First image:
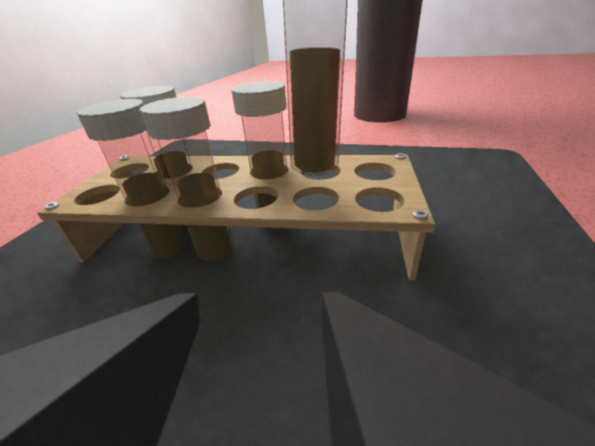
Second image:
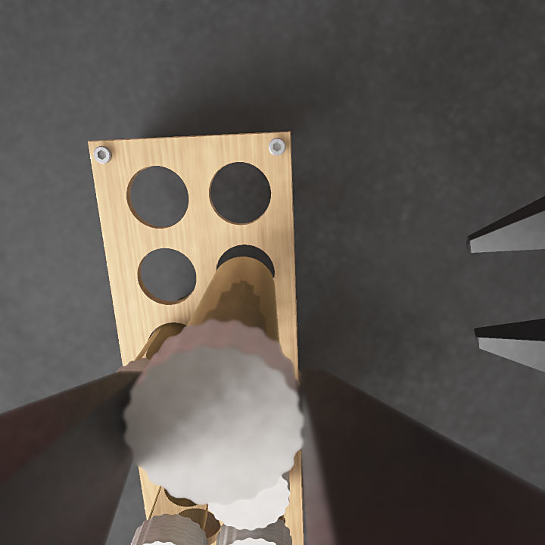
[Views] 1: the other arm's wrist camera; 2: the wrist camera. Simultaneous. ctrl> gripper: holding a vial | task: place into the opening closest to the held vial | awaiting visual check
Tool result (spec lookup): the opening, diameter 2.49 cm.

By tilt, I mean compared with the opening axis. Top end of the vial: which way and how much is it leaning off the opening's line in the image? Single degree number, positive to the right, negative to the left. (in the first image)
2°
